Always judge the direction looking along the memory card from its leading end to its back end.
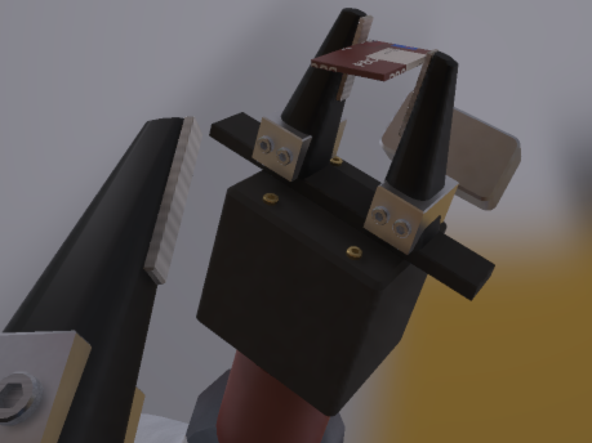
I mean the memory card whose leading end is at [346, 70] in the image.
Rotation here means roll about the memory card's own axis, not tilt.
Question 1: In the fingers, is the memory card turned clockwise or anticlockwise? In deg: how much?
17 degrees anticlockwise

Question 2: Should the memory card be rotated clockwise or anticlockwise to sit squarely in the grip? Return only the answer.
clockwise
